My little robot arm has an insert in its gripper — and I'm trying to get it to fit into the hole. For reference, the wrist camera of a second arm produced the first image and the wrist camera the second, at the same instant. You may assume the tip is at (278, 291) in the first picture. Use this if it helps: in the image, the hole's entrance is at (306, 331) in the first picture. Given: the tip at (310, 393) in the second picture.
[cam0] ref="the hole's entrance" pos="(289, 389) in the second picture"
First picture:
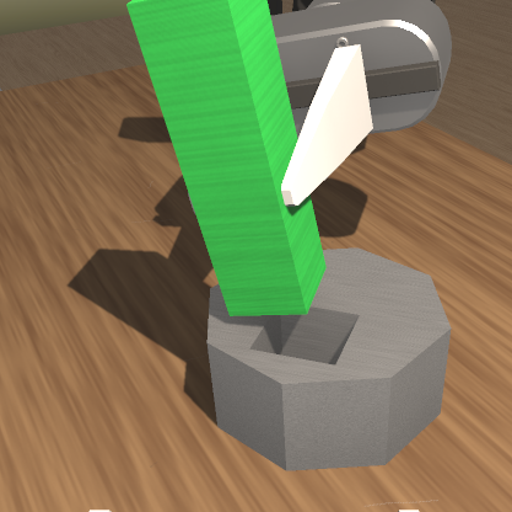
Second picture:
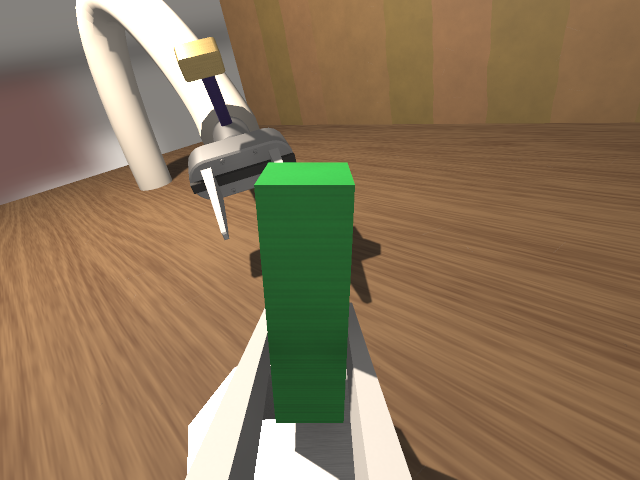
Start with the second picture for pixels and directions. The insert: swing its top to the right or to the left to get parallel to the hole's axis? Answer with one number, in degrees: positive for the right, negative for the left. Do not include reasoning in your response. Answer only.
-11

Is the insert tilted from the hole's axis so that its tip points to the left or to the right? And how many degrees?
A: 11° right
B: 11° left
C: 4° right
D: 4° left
B

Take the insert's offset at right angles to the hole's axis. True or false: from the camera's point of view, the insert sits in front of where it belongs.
True
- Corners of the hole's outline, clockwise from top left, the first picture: (280, 301), (359, 315), (335, 365), (249, 349)
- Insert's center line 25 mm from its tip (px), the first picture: (263, 234)
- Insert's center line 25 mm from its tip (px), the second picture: (309, 355)
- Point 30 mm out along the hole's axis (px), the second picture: (276, 350)
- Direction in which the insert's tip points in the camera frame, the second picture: [0.00, 0.90, 0.43]
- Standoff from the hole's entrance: 9.2 mm
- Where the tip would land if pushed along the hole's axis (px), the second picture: (313, 405)
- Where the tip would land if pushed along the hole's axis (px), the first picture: (279, 311)
